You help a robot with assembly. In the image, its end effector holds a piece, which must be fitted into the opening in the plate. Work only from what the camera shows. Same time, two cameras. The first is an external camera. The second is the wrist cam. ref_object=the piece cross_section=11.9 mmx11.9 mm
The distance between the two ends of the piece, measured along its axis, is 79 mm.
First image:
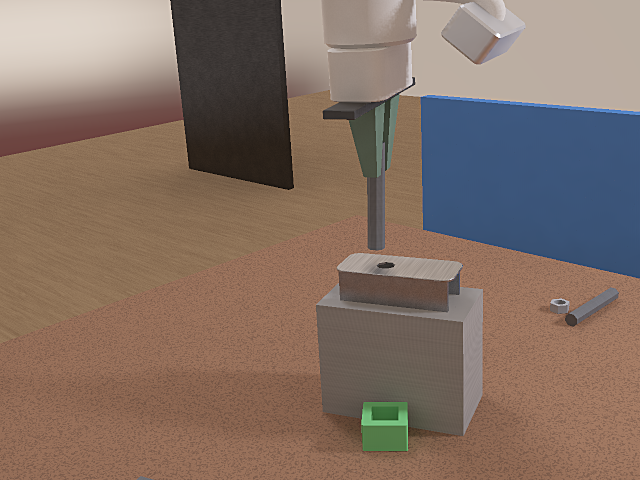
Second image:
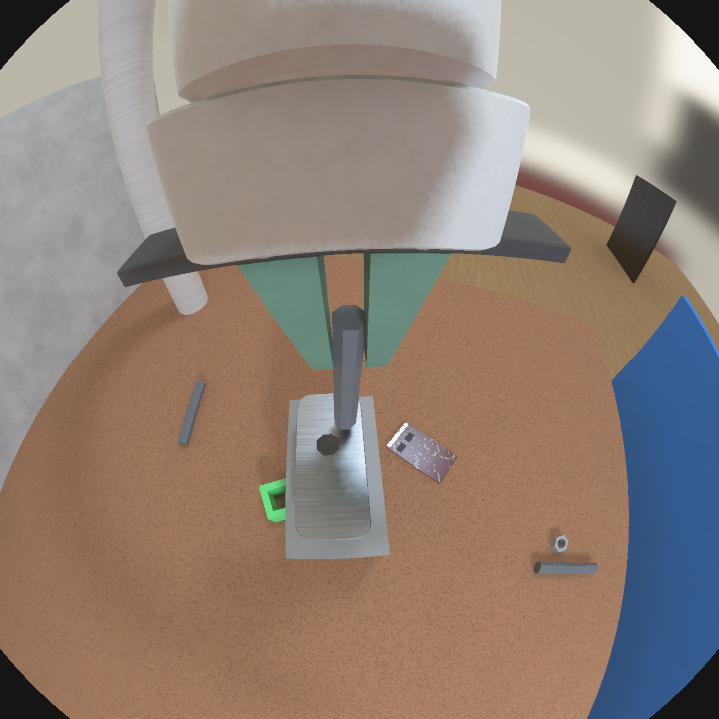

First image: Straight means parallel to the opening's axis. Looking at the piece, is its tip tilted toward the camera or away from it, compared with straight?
toward
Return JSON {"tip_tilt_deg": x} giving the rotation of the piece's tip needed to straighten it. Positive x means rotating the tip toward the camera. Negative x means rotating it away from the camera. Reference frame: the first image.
{"tip_tilt_deg": -2}
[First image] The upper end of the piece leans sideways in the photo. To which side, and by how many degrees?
Right, 2°
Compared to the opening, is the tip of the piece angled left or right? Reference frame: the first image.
Left.
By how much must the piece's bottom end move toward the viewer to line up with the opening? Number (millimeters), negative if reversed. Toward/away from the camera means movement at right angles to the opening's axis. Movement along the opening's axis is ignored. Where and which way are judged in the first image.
13.5
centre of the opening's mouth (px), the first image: (385, 265)
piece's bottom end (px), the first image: (376, 247)
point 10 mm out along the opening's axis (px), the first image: (385, 252)
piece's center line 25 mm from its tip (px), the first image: (376, 215)
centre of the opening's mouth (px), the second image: (327, 445)
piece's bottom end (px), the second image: (344, 420)
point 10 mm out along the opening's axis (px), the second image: (325, 438)
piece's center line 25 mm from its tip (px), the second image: (345, 398)
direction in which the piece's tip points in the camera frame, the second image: [-0.06, 0.61, 0.79]
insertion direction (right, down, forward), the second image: [-0.01, 0.62, 0.79]
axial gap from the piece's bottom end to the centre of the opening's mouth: 9.0 mm
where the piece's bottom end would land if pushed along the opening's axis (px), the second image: (345, 426)
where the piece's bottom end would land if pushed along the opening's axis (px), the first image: (376, 259)
